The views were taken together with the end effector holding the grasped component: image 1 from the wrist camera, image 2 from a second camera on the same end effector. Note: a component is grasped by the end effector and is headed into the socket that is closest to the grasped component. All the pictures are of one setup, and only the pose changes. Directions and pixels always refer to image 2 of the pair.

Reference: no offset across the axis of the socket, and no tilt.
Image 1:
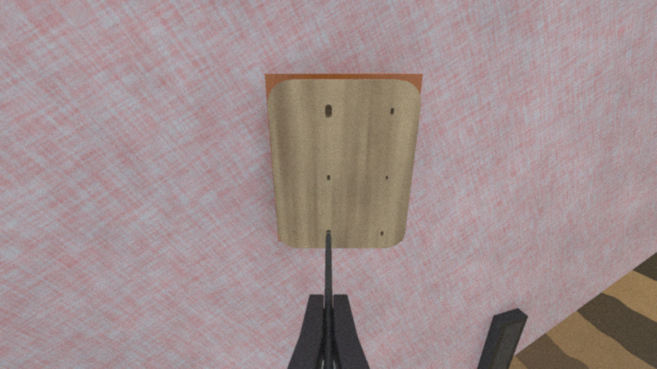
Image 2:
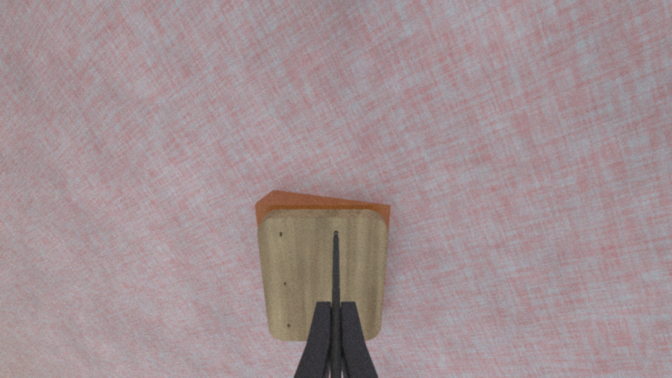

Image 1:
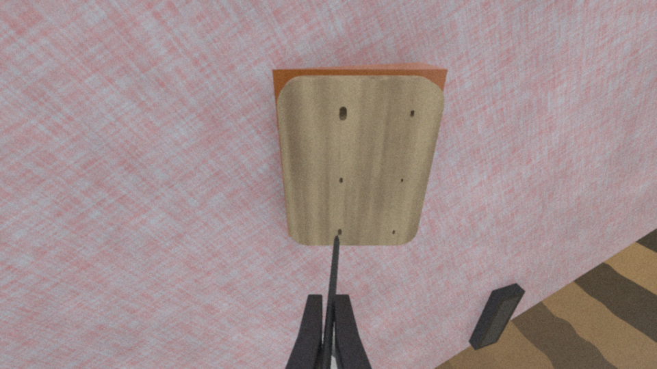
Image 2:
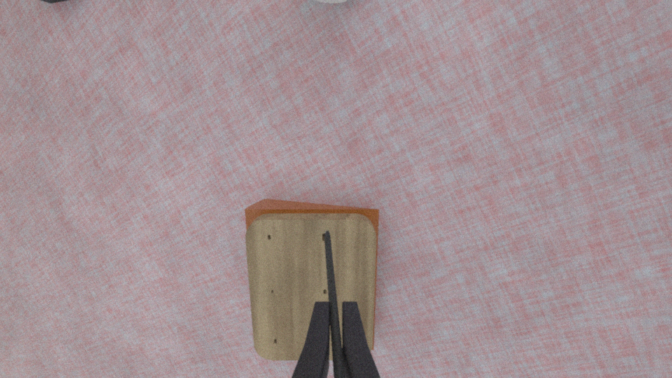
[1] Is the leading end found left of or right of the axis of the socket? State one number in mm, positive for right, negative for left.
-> +1.1
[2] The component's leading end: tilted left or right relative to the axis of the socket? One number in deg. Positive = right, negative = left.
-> -5.3
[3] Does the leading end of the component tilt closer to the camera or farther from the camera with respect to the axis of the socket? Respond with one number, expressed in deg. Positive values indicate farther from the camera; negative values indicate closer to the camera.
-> -10.4

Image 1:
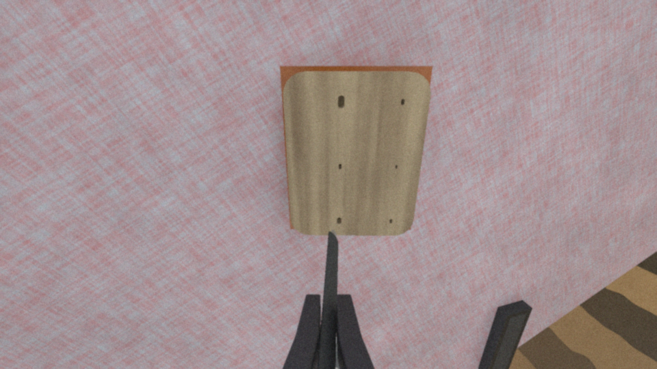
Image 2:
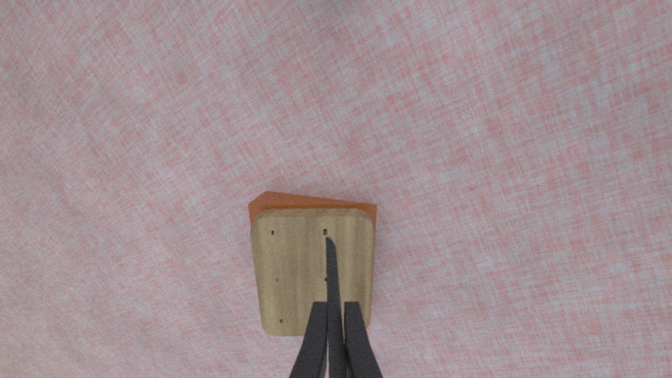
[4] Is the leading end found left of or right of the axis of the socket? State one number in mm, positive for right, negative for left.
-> +3.0
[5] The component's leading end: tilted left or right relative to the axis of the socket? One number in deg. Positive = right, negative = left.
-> -1.8
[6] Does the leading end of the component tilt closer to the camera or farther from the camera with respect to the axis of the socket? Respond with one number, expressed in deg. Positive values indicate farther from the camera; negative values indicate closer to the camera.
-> +1.2

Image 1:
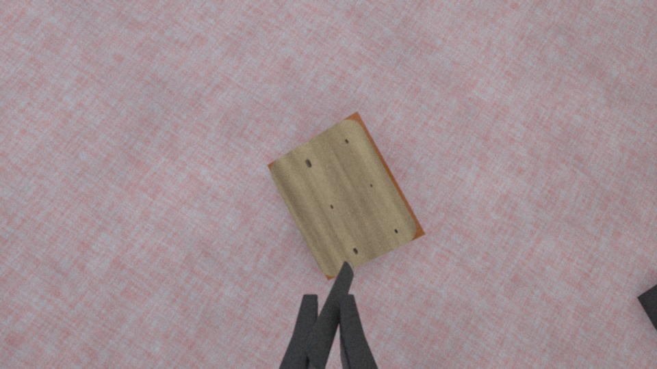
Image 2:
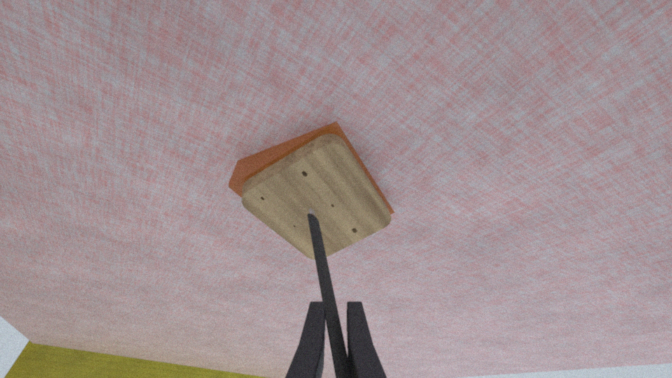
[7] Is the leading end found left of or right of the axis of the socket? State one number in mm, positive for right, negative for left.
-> 0.0
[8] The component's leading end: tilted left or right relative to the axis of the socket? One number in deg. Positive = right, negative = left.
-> 0.0
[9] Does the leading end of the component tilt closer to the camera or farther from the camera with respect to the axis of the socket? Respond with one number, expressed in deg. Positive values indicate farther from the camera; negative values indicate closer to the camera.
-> 0.0
